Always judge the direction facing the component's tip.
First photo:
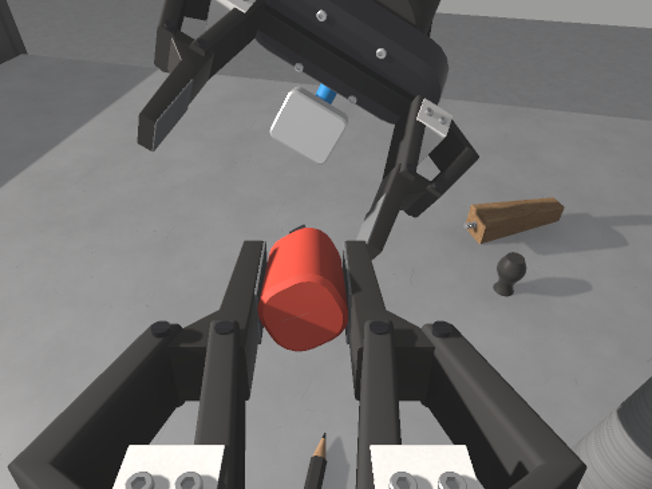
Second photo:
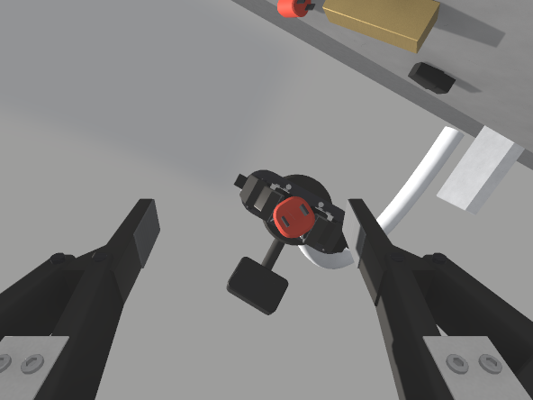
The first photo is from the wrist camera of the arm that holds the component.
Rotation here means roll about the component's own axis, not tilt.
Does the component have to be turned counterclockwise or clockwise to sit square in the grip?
counterclockwise
